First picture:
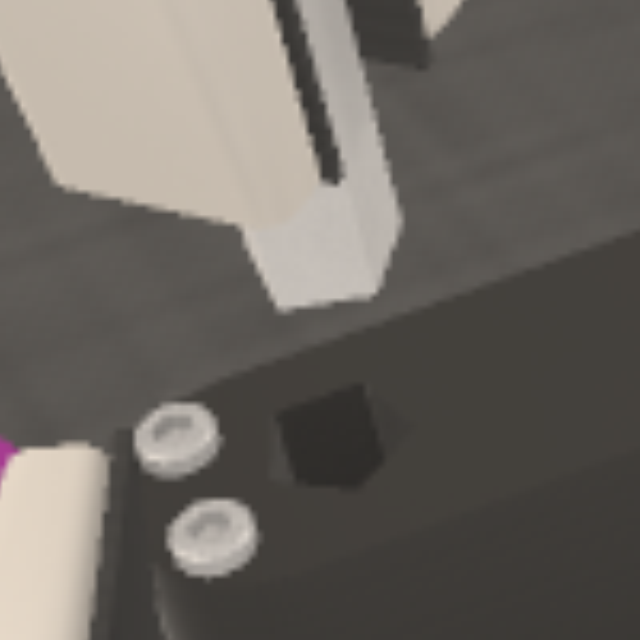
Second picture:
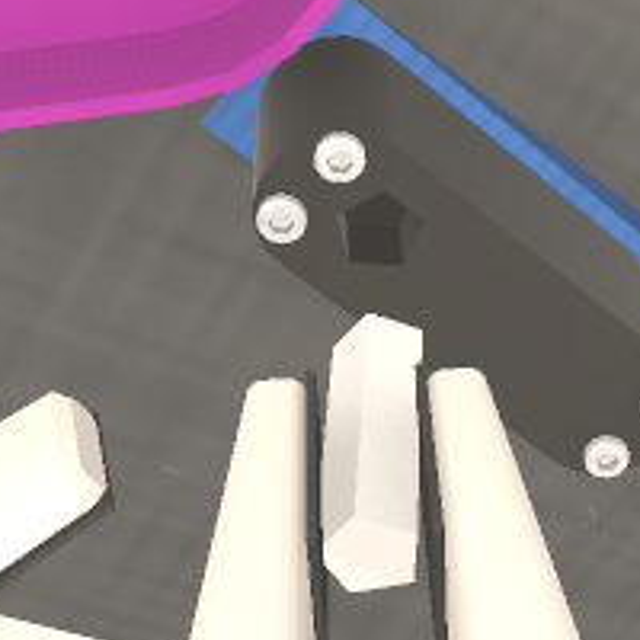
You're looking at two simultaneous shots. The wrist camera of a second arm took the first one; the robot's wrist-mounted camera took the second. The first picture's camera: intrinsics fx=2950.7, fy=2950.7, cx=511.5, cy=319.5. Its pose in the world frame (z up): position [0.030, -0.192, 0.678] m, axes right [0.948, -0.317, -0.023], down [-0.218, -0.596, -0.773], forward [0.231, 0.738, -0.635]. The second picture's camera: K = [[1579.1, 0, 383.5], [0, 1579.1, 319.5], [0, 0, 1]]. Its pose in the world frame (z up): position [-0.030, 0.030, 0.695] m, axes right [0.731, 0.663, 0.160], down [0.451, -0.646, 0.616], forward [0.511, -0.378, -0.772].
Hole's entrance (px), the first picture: (335, 438)
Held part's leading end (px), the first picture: (325, 253)
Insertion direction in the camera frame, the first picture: [0.17, 0.73, 0.66]
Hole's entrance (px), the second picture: (379, 231)
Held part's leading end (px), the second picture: (381, 350)
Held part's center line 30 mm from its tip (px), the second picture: (370, 535)
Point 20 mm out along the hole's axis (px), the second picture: (387, 318)
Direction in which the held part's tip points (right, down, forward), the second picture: [0.03, -0.59, 0.80]
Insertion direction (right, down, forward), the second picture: [-0.04, -0.54, 0.84]
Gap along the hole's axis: 19.6 mm
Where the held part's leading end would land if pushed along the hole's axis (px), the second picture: (374, 263)
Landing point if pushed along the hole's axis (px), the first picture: (384, 459)

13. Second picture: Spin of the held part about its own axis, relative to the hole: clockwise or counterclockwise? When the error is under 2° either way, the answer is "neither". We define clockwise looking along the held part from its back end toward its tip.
Counterclockwise

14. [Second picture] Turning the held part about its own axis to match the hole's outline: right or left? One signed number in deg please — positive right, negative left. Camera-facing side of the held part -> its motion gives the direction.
21

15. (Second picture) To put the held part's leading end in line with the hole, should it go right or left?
Right

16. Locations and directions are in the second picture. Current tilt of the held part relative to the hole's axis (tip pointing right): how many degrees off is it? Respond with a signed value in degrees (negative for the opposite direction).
5

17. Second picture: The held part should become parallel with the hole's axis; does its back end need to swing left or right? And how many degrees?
Right, 5°

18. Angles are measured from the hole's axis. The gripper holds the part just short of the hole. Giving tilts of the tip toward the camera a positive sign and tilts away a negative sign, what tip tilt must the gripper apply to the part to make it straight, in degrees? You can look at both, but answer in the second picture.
-4°

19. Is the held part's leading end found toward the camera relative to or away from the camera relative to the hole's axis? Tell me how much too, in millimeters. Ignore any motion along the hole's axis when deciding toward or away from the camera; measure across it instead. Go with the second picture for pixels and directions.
Away, 4.5 mm

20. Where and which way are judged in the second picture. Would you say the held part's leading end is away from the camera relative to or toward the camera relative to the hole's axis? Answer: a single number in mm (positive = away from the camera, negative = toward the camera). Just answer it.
4.5

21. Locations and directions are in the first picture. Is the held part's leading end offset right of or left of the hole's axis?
Right
